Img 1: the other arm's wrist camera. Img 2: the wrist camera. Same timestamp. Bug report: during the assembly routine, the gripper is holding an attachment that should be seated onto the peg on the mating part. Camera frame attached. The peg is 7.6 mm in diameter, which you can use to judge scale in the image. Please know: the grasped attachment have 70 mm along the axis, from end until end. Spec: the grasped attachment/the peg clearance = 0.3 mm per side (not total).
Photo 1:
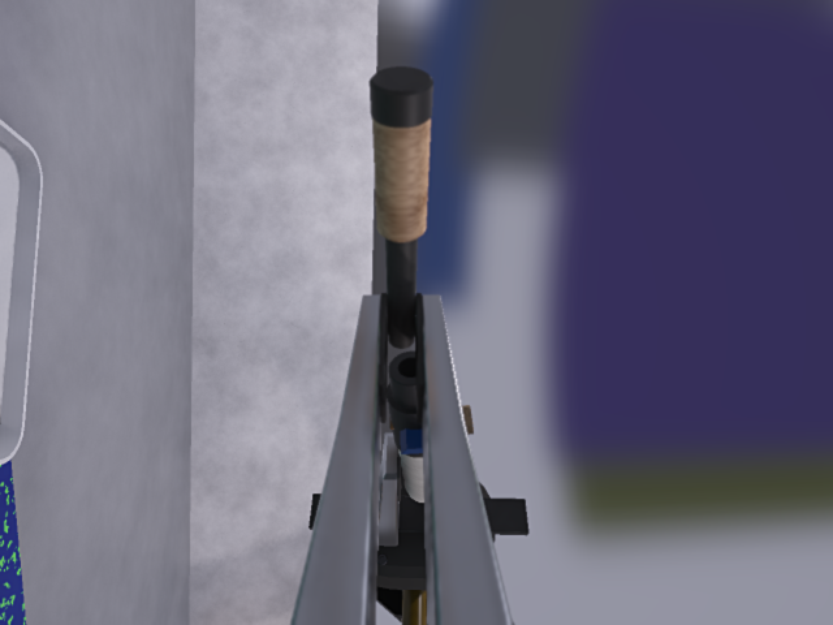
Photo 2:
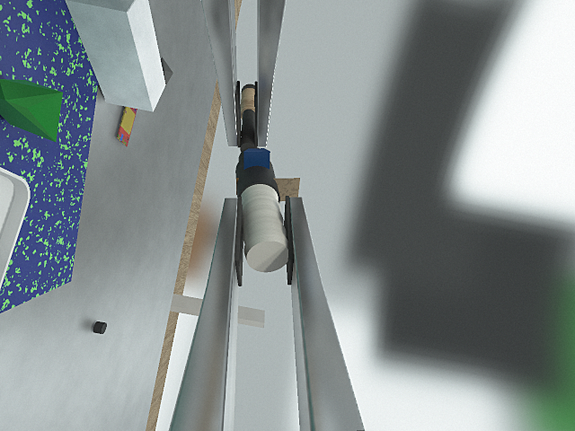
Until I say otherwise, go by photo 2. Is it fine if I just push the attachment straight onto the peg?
No. Swing the attachment's back end 5 degrees left and 5 degrees to the far side, pivoting on its leading end. Shift the attachment 3 mm left and 2 mm to the far side. Then push it straight on.
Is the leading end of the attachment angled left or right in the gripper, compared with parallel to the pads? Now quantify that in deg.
5 degrees left
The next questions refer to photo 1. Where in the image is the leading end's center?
(411, 367)
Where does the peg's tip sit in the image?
(401, 338)
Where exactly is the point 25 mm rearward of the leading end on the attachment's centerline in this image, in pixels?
(417, 417)
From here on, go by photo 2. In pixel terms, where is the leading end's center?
(252, 159)
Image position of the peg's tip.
(247, 149)
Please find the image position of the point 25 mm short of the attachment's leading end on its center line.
(256, 186)
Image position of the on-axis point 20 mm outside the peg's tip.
(246, 171)
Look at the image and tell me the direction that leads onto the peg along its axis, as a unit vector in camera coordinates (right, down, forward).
[-0.04, -0.68, 0.73]
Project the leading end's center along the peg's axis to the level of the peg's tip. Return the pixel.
(253, 147)
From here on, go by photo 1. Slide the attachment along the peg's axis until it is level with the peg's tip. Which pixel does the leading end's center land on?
(411, 342)
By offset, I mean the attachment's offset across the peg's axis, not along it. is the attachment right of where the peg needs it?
yes
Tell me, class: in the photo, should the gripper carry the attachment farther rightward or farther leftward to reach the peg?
It should carry it farther leftward.
